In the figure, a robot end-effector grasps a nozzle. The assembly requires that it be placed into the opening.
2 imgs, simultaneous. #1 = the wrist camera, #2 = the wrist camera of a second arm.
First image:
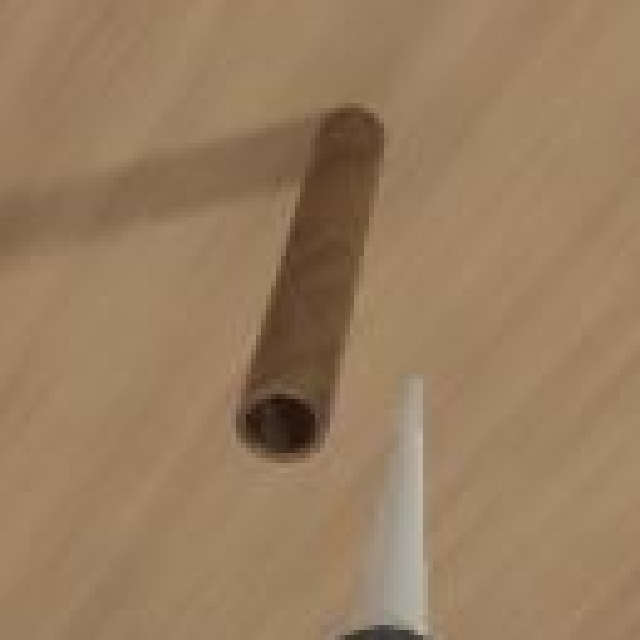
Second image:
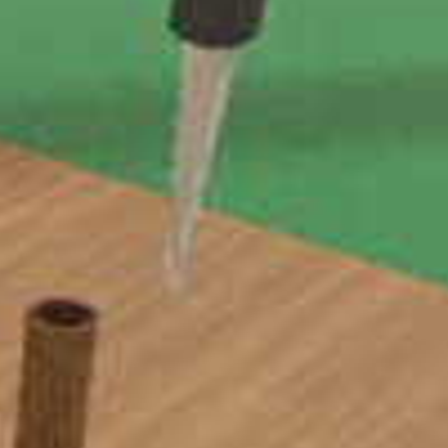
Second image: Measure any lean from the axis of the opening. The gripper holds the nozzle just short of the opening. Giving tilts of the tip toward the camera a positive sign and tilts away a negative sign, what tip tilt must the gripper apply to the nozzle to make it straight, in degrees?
+3°

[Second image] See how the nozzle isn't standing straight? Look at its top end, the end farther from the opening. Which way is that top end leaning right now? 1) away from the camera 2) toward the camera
2

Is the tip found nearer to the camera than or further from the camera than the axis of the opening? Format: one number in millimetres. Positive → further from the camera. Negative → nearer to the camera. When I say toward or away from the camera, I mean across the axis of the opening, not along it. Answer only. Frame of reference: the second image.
7.9

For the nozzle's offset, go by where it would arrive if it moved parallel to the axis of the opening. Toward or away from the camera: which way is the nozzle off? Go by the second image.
Away from the camera

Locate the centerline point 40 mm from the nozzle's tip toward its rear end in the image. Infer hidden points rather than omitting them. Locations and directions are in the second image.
(208, 62)

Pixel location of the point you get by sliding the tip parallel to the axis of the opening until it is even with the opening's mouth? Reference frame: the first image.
(415, 381)

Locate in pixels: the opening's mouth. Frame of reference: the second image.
(62, 314)

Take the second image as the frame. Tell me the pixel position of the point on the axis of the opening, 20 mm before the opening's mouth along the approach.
(75, 199)

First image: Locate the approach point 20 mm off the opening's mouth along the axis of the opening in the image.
(255, 532)

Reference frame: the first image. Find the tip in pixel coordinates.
(414, 382)

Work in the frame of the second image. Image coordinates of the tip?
(168, 298)

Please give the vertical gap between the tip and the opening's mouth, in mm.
0.2 mm

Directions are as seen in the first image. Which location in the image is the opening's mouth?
(281, 424)

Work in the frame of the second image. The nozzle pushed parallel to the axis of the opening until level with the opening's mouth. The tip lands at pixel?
(167, 299)

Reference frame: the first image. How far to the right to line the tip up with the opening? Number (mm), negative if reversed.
-14.8

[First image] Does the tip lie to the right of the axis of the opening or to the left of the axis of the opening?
Right
